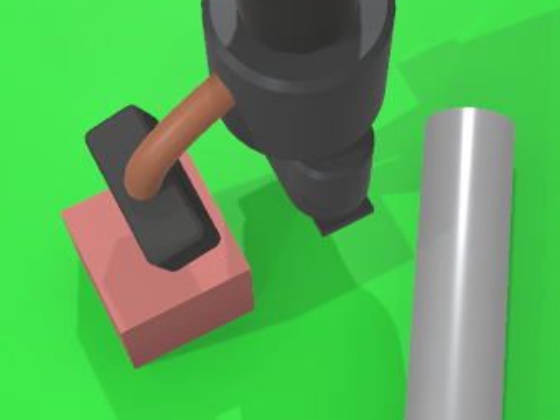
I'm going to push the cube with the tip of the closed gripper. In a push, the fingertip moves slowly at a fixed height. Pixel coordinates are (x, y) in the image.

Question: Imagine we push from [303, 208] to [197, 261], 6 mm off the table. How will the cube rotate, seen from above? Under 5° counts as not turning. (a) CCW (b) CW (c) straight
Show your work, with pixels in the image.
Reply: In the image, it goes mostly left.
The center of mass is at [160, 262]. Projected to the push's height, it's at [164, 278].
The push's line passes through the center of mass.
Pushing left, through the center of mass, slides it with almost no turn.
Answer: c
